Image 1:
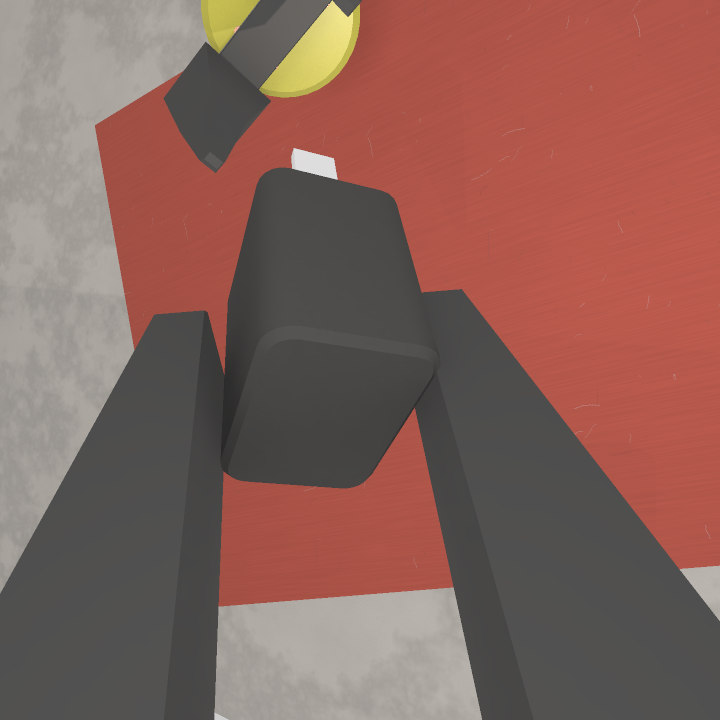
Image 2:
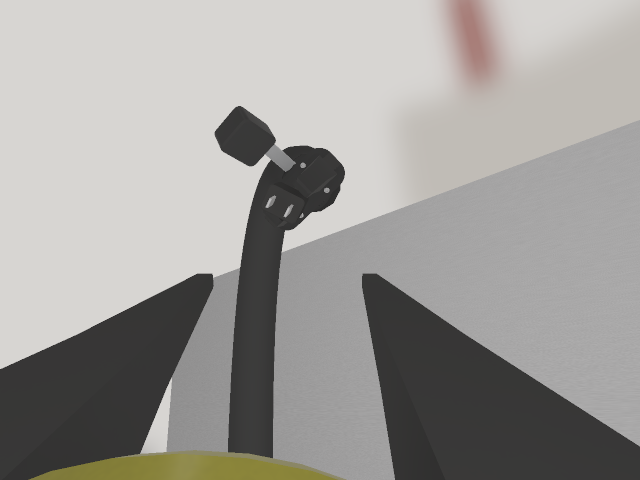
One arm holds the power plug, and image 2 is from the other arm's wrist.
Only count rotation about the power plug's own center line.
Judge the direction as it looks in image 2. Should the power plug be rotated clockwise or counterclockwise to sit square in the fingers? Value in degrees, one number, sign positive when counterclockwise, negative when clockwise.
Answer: -19.5
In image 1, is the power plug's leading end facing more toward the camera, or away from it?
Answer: away
